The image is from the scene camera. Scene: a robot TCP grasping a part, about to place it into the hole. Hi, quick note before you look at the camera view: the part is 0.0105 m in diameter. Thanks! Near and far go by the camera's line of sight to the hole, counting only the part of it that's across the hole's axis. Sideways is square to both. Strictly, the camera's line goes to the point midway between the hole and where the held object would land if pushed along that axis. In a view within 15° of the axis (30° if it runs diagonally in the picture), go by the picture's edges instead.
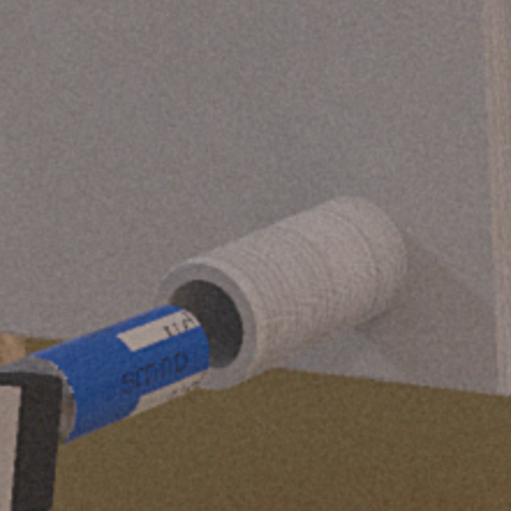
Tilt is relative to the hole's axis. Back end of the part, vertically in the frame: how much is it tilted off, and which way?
2.2°, up

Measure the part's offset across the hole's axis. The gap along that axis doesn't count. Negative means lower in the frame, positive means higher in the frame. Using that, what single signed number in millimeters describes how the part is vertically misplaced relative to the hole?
-1.1 mm

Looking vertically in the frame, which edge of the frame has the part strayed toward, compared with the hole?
The bottom edge

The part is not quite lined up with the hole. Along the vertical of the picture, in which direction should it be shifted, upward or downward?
Upward

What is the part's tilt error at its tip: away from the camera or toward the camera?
The tip is off by 1.8° toward the camera.

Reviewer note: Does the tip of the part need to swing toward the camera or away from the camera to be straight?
The tip needs to swing 1.8° away from the camera.

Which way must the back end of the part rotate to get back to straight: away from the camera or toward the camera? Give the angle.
Toward the camera, 1.8°

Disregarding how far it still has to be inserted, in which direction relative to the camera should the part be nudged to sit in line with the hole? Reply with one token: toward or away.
away

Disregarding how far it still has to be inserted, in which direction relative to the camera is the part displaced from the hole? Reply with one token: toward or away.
toward

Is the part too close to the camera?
Yes.
